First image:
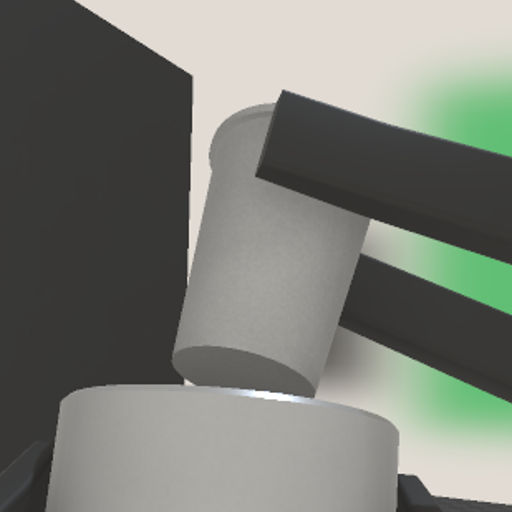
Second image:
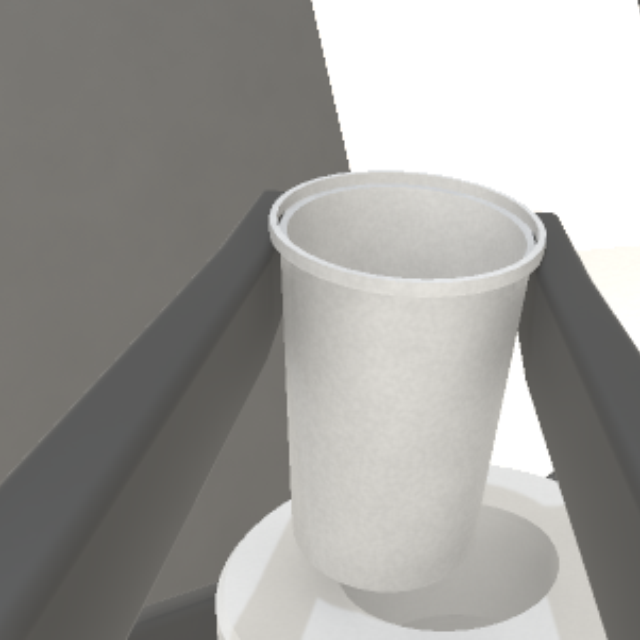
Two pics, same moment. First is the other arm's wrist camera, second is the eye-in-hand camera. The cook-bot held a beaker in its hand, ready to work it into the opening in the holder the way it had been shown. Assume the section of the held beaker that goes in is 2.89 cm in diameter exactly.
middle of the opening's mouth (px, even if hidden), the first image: (229, 418)
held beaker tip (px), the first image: (242, 379)
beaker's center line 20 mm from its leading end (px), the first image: (266, 291)
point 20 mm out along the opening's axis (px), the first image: (237, 325)
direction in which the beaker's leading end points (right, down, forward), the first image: [-0.25, 0.90, -0.36]
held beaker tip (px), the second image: (384, 519)
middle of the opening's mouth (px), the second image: (447, 559)
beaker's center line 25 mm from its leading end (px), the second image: (395, 379)
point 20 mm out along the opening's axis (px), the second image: (442, 435)
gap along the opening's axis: 0.66 cm
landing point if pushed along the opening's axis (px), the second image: (385, 560)
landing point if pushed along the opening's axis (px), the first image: (239, 412)
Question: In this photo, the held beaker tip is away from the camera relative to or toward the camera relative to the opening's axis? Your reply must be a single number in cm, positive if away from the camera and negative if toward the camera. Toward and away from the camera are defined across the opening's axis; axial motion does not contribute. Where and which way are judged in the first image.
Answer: -0.96
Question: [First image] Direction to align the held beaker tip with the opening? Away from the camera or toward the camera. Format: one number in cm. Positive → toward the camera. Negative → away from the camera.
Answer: -0.96
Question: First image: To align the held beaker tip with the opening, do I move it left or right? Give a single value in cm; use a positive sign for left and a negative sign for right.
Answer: 0.20
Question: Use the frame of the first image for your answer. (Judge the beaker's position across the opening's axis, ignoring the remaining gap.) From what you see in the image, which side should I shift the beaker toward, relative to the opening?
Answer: The left
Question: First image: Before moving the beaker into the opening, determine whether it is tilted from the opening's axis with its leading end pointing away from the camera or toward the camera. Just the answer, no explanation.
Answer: toward
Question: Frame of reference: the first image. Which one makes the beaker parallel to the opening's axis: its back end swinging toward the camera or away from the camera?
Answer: toward
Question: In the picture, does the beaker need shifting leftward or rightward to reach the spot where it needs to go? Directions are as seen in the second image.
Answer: It needs shifting rightward.
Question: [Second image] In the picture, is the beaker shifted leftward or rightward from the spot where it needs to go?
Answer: It's shifted leftward.
